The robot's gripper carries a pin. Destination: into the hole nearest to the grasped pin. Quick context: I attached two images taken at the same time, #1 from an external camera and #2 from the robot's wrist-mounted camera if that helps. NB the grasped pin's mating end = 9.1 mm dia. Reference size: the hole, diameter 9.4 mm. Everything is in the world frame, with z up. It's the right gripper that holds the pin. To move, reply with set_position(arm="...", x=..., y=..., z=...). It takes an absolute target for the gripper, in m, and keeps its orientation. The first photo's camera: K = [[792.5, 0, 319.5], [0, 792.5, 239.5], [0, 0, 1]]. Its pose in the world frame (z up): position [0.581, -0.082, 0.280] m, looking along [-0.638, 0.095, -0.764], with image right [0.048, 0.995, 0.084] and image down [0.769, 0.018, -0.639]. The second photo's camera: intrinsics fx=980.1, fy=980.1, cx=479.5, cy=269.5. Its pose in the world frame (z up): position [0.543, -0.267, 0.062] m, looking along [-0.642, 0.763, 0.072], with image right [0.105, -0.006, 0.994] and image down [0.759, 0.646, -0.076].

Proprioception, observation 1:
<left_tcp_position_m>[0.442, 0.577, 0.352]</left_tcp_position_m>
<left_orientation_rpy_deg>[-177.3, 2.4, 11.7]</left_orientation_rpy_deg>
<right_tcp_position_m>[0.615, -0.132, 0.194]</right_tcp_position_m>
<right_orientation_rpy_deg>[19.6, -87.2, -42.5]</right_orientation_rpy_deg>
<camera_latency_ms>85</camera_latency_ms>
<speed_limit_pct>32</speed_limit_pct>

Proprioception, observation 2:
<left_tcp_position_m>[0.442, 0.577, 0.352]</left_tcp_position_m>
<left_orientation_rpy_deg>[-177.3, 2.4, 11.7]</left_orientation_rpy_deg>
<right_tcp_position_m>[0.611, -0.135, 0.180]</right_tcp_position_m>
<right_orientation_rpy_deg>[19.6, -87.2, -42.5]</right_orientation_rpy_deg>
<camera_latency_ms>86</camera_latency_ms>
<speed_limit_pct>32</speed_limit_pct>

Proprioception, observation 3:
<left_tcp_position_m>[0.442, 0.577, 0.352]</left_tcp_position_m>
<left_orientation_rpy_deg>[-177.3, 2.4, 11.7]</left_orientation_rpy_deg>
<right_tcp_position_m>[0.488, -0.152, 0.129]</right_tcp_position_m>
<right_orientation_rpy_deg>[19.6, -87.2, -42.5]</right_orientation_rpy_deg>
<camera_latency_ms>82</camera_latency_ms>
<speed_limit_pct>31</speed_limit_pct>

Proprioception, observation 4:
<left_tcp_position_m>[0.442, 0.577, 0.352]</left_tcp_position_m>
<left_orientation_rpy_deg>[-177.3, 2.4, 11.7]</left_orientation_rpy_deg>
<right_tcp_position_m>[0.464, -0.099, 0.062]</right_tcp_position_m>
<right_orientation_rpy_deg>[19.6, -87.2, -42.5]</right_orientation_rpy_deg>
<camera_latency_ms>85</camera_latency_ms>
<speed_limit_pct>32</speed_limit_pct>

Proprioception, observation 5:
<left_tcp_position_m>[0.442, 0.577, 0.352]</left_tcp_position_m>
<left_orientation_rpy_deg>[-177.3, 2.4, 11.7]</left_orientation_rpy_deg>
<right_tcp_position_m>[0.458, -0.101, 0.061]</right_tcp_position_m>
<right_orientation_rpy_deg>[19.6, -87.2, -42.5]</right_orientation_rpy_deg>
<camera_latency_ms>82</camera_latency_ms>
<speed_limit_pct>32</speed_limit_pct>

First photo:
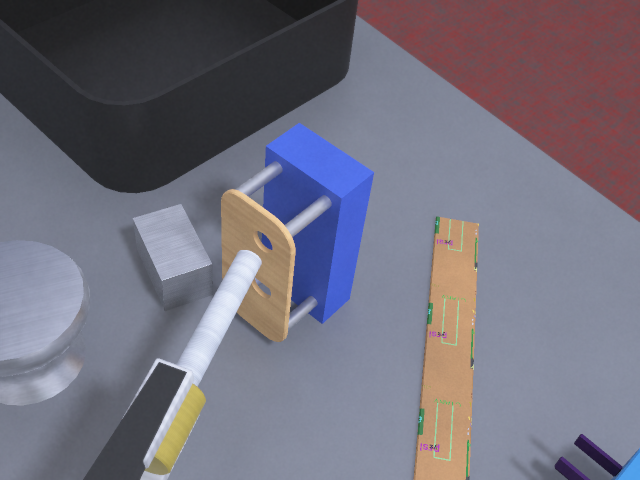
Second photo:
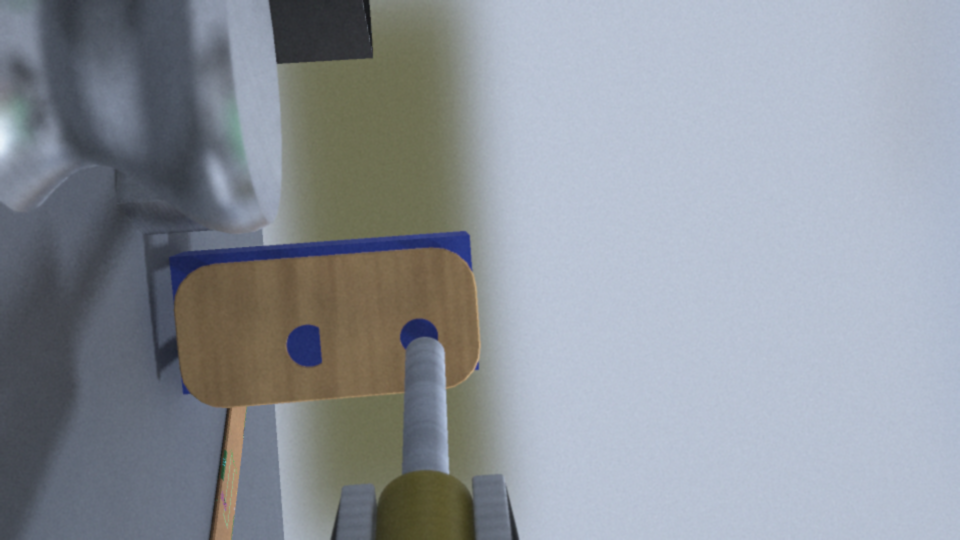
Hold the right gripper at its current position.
set_position(arm="right", x=0.458, y=-0.101, z=0.061)

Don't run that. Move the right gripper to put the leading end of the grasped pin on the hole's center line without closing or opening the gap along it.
set_position(arm="right", x=0.456, y=-0.103, z=0.060)

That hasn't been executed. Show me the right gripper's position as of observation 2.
[0.611, -0.135, 0.180]
